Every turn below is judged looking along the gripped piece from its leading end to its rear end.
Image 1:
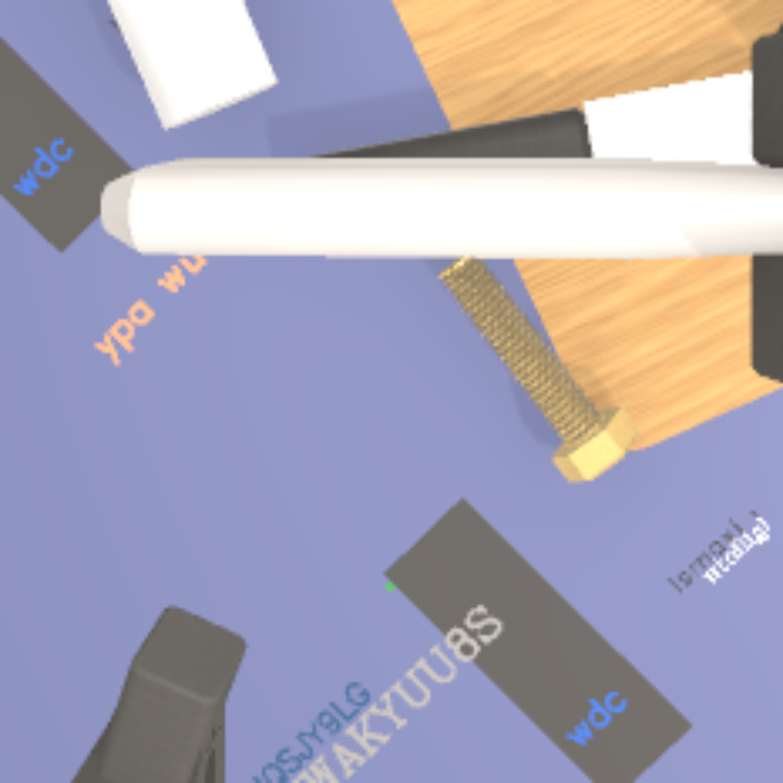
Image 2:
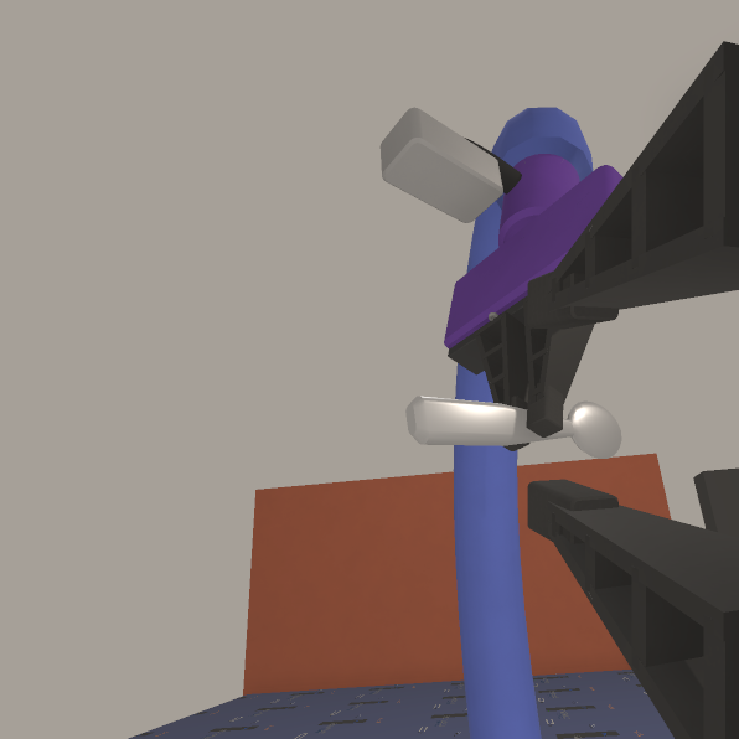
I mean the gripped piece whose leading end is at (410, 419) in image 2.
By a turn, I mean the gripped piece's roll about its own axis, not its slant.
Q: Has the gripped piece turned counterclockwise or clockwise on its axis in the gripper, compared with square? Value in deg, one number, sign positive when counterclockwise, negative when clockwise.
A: -4
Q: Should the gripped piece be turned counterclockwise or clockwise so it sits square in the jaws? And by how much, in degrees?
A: 4 degrees counterclockwise
